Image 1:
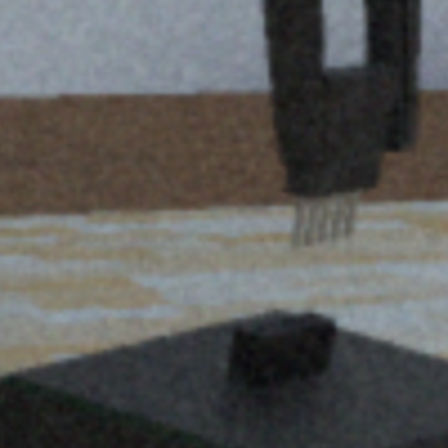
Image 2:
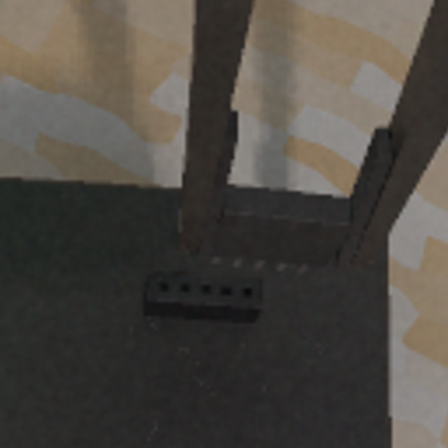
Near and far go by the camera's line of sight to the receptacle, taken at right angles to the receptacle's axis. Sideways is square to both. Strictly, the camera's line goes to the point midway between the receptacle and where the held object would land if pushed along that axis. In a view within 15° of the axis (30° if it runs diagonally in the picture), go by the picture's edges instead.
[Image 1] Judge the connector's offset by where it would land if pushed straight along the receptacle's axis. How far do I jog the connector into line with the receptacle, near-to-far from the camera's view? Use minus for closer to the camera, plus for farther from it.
-6.0 mm
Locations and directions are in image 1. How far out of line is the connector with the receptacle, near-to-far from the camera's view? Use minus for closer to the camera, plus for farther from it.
+6.0 mm
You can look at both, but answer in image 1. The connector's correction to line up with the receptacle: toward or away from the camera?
Toward
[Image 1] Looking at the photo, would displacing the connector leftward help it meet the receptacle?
Yes
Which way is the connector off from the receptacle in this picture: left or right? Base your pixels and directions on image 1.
right
